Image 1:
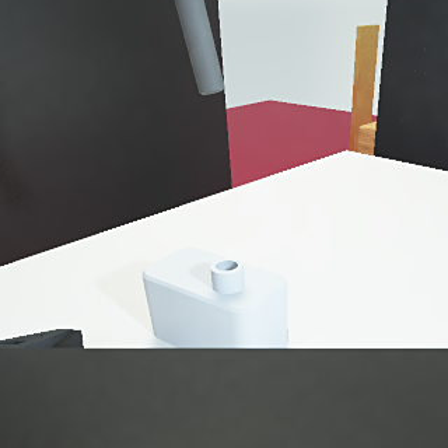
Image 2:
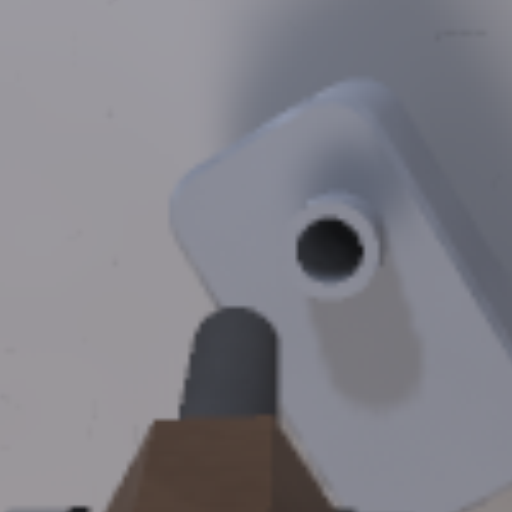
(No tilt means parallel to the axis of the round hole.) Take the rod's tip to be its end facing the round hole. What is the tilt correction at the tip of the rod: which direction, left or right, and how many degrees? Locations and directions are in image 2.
Right, 9°
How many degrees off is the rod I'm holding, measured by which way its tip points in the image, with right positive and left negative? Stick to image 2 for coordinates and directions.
-9°
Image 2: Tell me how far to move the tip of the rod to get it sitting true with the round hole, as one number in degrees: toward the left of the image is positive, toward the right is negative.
-9°
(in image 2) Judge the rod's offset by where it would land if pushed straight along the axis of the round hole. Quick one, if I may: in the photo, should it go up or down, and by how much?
Down, 2 mm
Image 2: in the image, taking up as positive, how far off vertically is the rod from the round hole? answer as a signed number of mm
+2 mm
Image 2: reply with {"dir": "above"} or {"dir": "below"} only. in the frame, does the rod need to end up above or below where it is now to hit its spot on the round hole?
{"dir": "below"}
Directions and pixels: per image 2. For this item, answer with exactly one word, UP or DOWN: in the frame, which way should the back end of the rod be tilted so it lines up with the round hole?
UP
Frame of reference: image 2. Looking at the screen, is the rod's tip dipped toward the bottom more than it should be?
No
